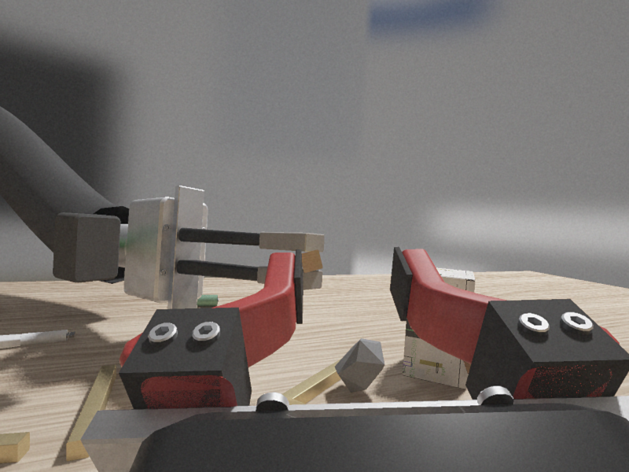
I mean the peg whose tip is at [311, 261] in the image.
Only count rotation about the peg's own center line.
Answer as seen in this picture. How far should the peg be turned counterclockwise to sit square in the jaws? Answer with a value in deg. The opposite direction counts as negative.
-17

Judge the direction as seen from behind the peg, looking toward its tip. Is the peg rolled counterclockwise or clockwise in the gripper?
clockwise
